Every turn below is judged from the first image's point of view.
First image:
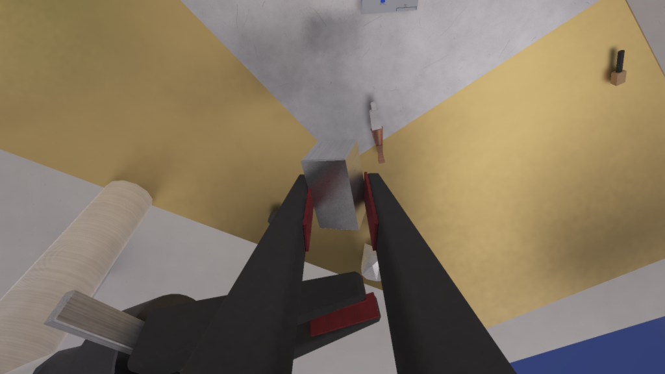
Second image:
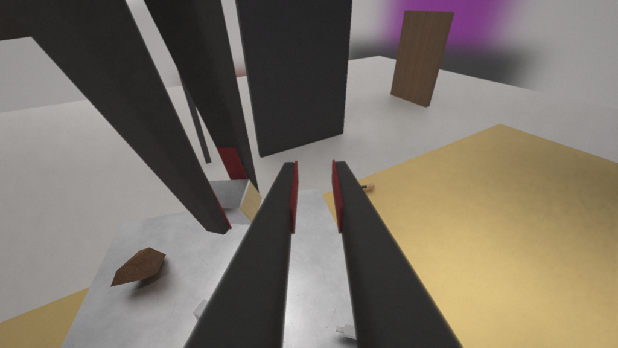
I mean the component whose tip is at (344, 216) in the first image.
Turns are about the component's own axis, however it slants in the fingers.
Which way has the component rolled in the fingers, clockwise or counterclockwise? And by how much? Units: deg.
17.9° clockwise

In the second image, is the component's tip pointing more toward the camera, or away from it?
toward

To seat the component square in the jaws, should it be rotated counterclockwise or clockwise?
counterclockwise
